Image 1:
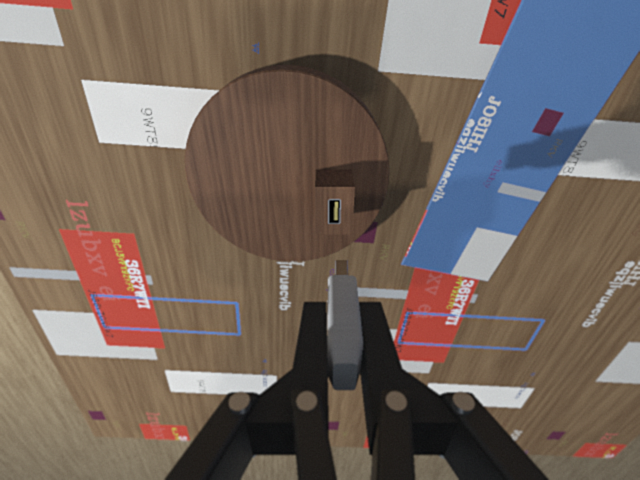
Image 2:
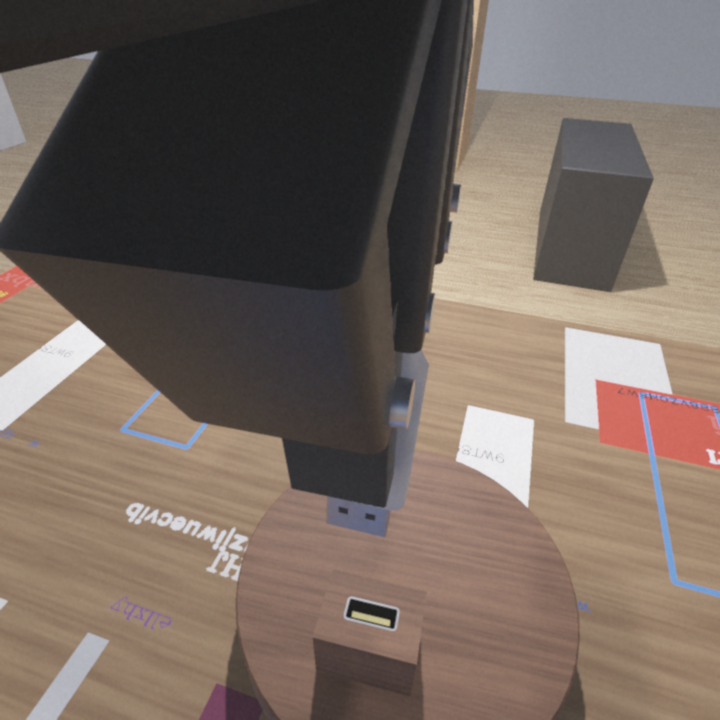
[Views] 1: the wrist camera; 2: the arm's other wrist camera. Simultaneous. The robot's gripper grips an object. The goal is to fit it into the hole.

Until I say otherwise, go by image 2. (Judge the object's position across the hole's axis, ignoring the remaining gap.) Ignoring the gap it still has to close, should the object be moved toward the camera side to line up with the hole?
No
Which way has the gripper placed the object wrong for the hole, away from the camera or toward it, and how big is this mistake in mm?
Toward the camera, 1 mm.
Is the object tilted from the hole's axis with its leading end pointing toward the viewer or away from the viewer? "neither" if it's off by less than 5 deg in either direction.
neither
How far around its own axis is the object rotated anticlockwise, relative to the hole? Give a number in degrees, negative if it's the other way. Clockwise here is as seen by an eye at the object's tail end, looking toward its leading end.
0
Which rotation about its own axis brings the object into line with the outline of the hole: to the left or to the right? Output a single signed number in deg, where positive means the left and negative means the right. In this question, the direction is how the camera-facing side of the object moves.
0
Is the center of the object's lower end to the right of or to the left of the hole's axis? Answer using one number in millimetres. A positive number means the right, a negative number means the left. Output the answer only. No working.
-4
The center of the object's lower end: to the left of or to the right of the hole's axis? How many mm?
4 mm left
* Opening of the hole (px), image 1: (334, 211)
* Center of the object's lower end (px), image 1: (340, 272)
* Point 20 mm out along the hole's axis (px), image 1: (335, 235)
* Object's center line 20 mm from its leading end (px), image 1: (342, 309)
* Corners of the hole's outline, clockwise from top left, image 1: (329, 200), (339, 199), (339, 223), (328, 223)
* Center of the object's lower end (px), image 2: (358, 521)
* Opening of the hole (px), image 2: (371, 613)
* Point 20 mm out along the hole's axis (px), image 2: (374, 571)
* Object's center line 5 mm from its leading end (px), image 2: (359, 506)
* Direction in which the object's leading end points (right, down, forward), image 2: [-0.05, 0.79, 0.61]
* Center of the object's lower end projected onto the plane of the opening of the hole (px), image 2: (356, 615)
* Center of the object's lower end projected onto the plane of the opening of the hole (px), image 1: (337, 218)
